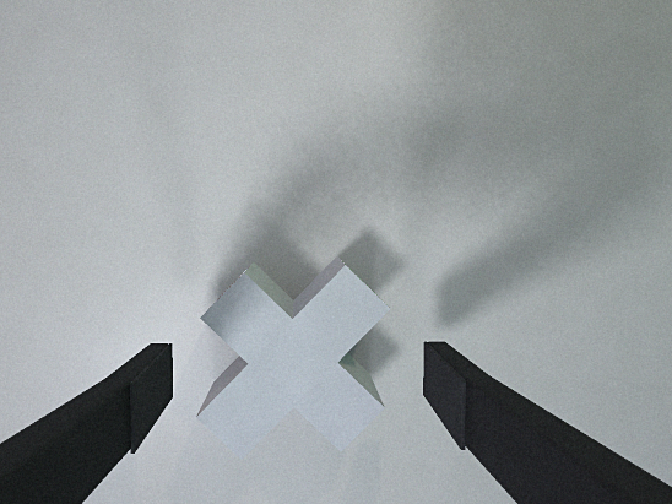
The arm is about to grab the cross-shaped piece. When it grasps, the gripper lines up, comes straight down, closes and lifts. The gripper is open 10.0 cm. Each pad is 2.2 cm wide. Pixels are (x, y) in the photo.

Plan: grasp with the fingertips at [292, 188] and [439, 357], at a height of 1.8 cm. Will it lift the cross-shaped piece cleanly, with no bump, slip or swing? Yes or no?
Yes
